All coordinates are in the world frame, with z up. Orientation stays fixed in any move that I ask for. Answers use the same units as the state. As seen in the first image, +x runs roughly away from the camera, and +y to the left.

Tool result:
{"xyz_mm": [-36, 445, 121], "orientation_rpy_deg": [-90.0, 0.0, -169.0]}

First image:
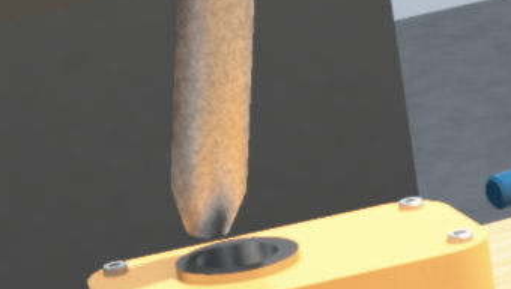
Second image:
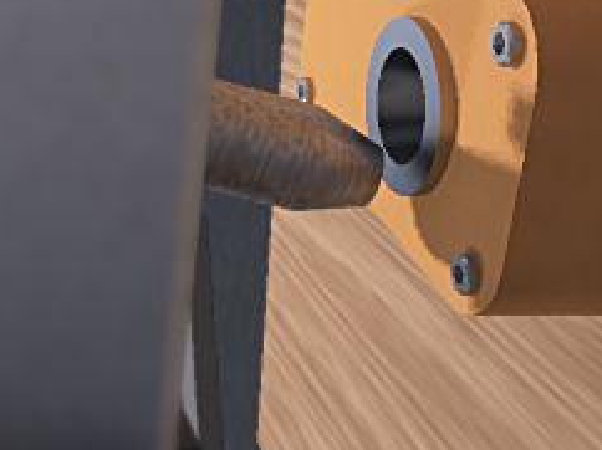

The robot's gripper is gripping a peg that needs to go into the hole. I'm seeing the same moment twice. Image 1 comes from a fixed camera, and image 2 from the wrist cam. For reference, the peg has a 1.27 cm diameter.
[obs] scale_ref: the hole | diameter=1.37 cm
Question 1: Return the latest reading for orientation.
[-90.0, 0.0, -169.0]
